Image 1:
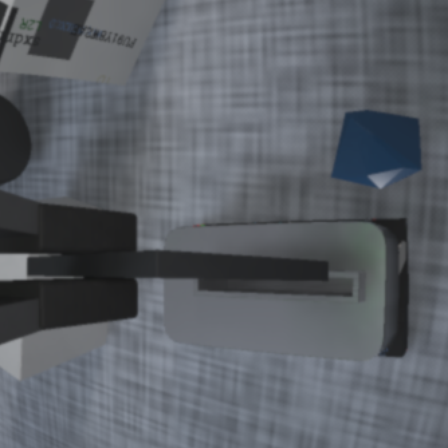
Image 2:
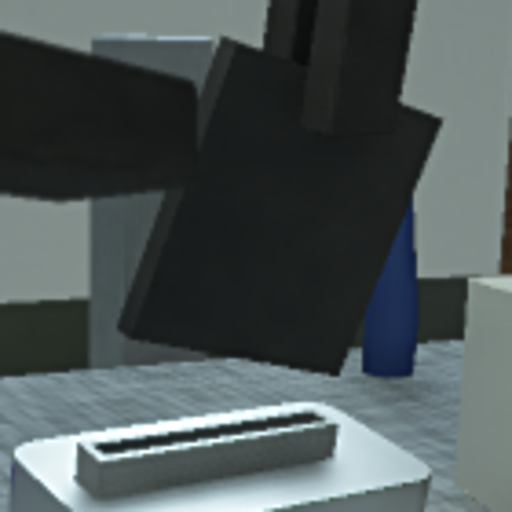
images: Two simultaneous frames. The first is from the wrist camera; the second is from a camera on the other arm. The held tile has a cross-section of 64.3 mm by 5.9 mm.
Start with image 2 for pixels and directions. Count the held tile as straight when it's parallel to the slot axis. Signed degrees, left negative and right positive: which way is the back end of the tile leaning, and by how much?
+13°

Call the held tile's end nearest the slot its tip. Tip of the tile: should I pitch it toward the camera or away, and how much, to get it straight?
Away, 8°

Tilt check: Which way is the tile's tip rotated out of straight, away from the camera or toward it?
The tip is rotated 8° toward the camera.

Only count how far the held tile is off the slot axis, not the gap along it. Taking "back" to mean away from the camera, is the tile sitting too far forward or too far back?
too far forward

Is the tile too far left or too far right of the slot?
right
